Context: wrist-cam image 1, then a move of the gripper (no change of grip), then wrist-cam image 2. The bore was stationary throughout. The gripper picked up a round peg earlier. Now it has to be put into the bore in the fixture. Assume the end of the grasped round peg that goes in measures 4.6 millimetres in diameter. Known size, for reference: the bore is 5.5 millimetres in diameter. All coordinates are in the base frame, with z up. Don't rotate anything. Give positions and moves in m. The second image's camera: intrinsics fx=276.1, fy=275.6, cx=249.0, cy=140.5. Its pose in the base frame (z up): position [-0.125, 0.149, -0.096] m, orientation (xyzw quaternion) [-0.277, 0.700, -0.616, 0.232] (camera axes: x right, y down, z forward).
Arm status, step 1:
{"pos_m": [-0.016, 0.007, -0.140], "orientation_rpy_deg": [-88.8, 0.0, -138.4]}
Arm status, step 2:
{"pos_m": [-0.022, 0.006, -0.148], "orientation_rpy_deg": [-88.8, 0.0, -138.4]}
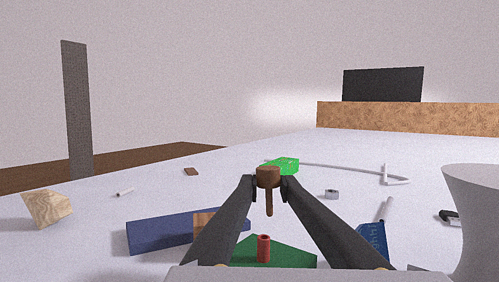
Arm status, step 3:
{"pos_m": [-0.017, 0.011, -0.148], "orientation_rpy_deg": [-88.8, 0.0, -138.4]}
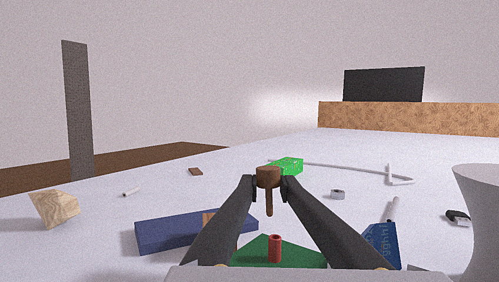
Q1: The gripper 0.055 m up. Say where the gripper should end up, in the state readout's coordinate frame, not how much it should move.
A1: [-0.017, 0.011, -0.093]
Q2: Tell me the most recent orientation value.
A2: [-88.8, 0.0, -138.4]
